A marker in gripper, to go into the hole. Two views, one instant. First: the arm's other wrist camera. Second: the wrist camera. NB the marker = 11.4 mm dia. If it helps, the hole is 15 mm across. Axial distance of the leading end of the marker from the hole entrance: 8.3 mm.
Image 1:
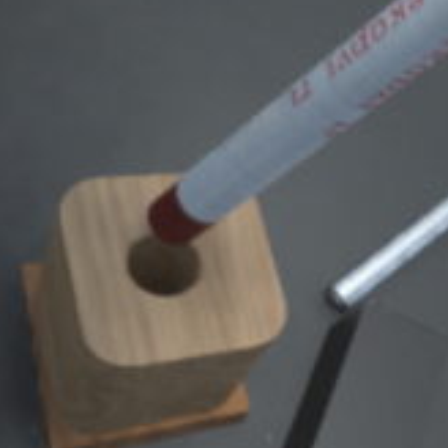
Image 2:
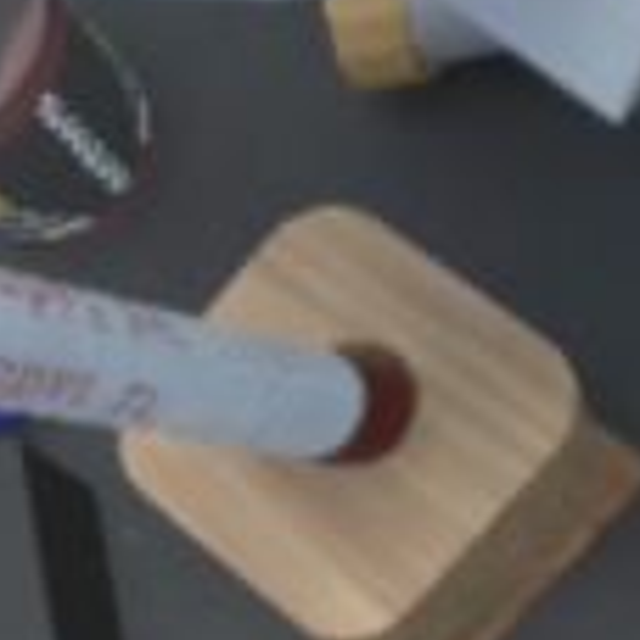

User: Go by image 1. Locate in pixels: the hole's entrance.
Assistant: (164, 263)
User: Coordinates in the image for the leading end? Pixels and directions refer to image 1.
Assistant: (170, 222)
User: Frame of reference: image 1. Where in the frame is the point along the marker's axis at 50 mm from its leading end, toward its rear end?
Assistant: (311, 113)
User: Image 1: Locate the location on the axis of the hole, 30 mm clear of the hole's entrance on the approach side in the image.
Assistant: (199, 191)
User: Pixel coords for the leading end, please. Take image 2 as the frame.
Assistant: (367, 415)
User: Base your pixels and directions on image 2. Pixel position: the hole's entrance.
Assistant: (350, 402)
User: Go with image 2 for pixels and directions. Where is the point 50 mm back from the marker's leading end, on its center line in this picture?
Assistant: (128, 366)
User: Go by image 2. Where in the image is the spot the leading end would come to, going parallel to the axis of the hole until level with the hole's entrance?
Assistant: (381, 432)
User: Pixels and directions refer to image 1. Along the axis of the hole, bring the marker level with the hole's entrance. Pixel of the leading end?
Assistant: (162, 241)
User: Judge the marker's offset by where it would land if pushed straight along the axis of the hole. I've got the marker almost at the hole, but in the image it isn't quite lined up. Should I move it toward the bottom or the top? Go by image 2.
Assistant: top
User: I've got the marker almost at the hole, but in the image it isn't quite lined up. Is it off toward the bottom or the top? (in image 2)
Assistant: bottom
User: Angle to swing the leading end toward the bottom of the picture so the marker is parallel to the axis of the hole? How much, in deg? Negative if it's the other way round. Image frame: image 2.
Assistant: 6
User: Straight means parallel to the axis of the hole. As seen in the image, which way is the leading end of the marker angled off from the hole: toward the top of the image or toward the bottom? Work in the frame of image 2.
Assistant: top
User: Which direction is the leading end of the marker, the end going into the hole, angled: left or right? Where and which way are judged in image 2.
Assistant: right
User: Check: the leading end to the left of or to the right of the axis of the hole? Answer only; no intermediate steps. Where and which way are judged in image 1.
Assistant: left
